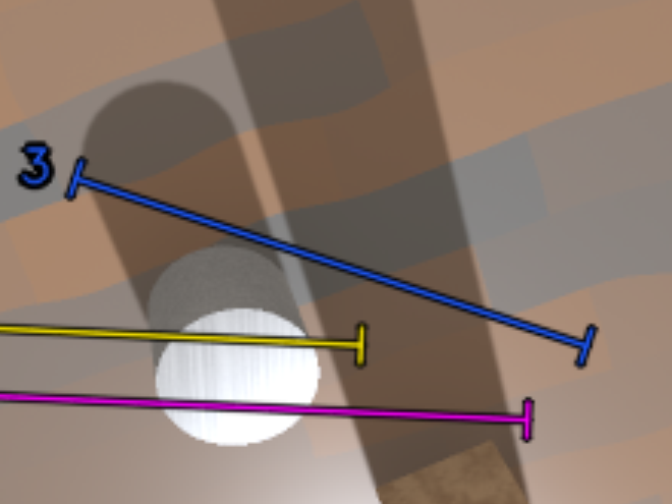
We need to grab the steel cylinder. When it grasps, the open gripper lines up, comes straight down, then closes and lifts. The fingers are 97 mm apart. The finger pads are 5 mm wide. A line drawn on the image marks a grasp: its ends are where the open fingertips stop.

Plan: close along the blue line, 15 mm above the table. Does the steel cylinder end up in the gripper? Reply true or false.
false
